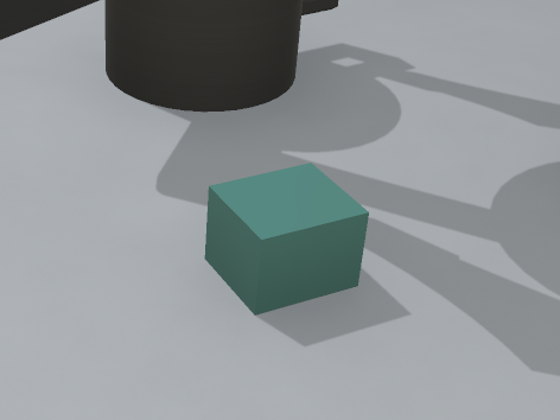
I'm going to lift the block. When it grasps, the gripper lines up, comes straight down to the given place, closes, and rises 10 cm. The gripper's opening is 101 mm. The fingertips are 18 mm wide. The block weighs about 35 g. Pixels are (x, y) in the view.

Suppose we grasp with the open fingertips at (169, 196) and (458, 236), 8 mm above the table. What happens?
It slips out as the fingers close.
